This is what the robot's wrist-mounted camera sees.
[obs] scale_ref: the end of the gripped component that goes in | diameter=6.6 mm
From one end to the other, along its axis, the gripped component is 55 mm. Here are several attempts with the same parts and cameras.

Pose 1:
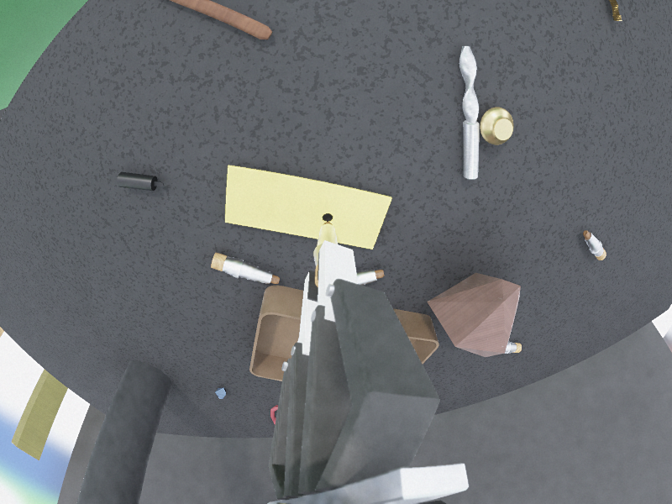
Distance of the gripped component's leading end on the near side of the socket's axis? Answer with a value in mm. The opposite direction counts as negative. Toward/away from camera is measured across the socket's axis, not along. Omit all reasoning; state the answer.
0.0
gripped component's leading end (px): [327, 224]

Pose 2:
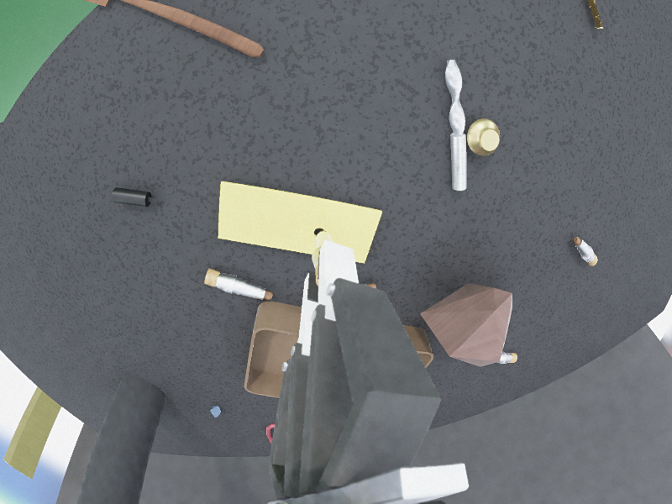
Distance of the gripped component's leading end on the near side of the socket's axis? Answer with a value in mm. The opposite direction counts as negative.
2.6
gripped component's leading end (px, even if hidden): [323, 233]

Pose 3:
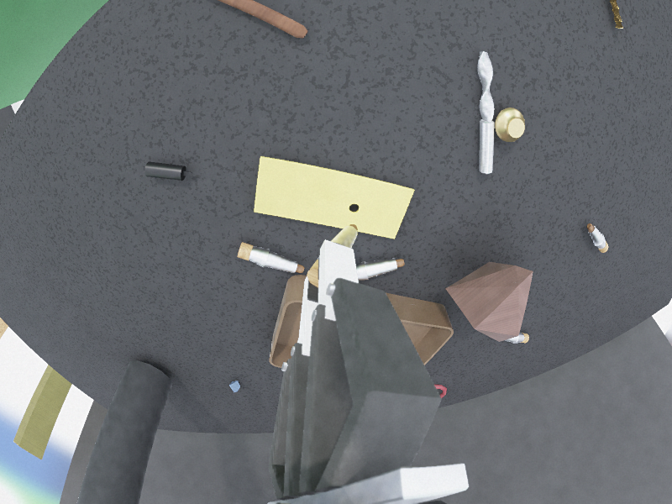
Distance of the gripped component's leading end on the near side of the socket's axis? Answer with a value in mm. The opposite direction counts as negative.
0.0
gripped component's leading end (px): [353, 227]

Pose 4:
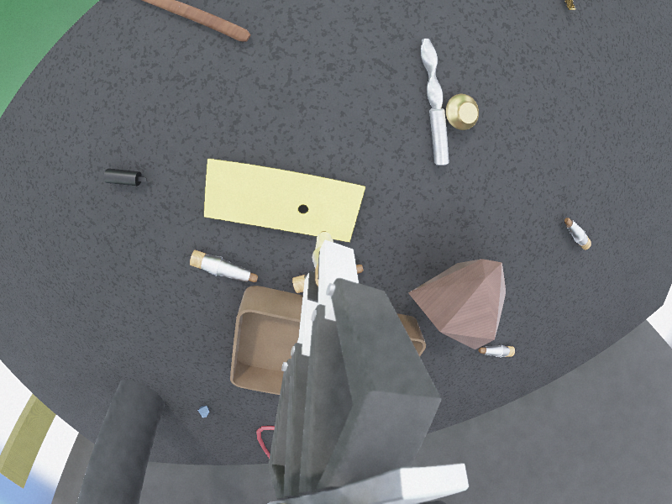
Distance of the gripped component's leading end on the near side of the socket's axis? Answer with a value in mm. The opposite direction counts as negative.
-11.9
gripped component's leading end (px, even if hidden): [323, 234]

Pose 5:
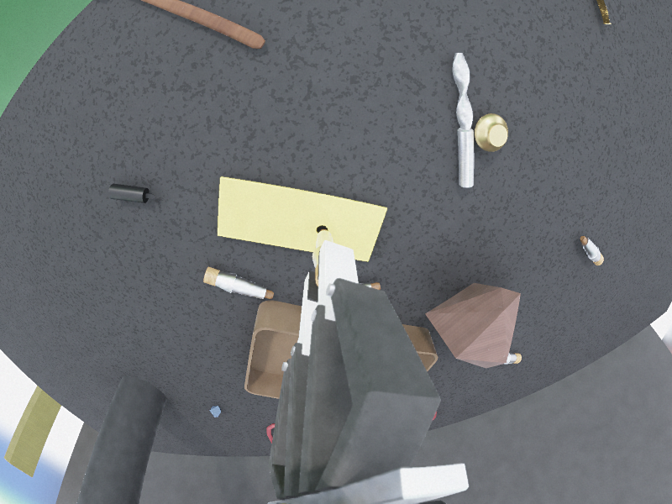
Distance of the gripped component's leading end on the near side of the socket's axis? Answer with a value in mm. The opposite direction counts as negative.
-1.0
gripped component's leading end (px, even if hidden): [324, 232]

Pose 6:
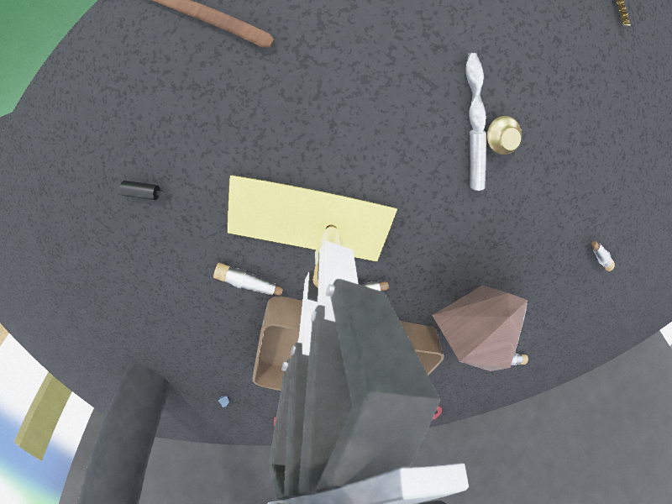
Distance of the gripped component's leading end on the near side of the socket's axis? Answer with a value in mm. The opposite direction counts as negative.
1.8
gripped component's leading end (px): [332, 228]

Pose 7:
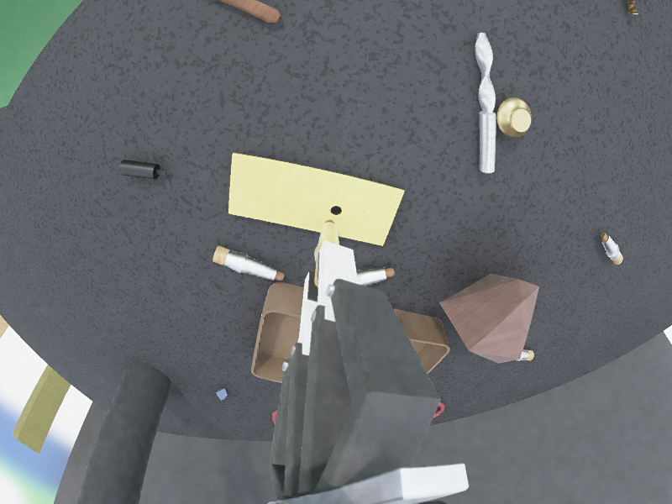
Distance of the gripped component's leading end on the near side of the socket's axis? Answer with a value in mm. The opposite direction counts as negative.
-7.8
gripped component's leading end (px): [329, 222]

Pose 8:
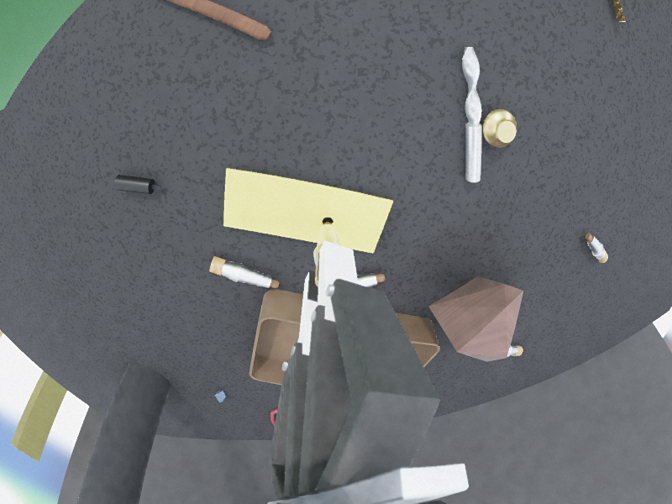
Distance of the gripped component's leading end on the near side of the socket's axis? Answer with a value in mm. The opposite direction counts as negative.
0.1
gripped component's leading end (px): [327, 225]
